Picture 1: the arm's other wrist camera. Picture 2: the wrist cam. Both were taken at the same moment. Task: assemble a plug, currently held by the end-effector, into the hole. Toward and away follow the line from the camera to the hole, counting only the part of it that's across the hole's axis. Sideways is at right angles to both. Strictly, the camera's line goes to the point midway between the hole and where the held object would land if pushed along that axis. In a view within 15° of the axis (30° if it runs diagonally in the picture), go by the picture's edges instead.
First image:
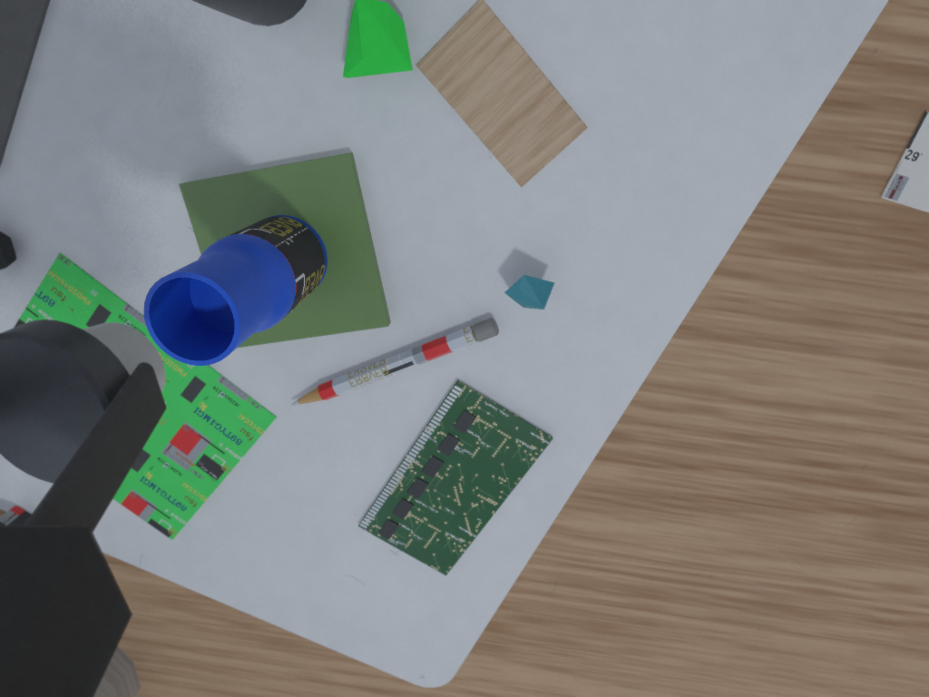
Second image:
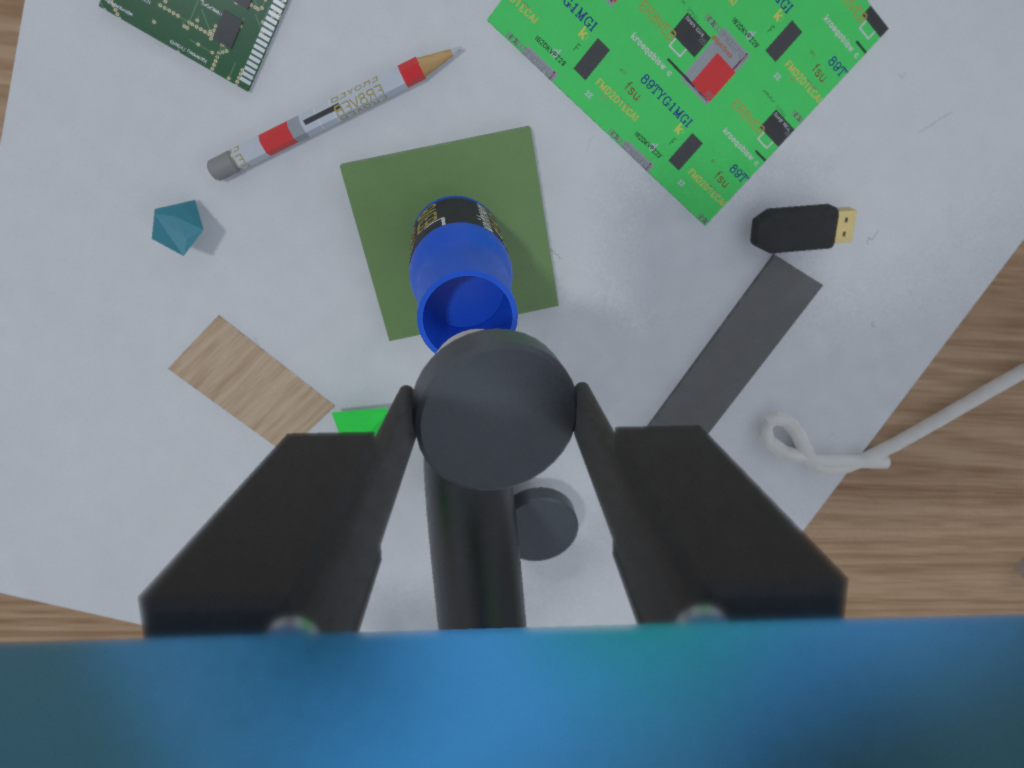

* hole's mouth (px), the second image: (467, 318)
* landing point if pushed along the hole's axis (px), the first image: (191, 320)

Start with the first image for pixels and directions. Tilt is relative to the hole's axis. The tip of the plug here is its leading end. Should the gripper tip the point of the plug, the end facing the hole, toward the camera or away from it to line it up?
Away from it

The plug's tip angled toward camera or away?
toward
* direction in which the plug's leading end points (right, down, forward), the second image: [-0.24, -0.42, 0.87]
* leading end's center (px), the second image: (475, 371)
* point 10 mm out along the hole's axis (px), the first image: (174, 331)
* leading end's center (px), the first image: (124, 365)
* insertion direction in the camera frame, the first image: [0.08, -0.35, 0.93]
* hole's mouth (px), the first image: (191, 320)

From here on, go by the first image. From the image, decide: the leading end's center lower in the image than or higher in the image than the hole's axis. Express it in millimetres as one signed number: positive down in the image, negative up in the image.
0.0
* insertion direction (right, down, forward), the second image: [-0.11, -0.45, 0.89]
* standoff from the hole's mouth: 34.9 mm
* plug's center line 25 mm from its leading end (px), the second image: (498, 419)
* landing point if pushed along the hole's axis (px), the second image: (467, 318)
